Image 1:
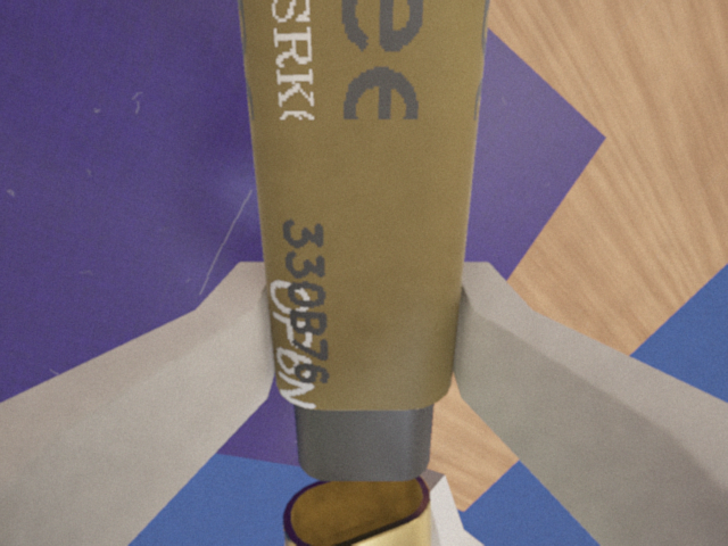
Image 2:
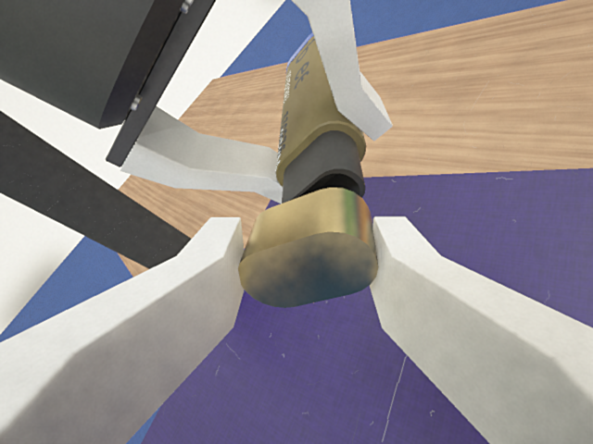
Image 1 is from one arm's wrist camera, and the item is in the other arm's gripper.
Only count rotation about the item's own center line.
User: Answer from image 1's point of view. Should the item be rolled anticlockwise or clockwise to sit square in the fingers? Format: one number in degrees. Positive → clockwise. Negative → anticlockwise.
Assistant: -25.3
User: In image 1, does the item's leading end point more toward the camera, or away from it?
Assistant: Toward
